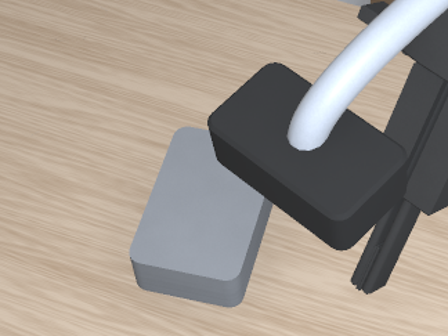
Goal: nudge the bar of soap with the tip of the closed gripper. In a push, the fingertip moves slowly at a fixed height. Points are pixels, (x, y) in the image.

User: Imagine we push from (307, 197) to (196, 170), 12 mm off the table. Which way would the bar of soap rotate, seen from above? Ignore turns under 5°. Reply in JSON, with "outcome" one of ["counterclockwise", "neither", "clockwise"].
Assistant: {"outcome": "counterclockwise"}
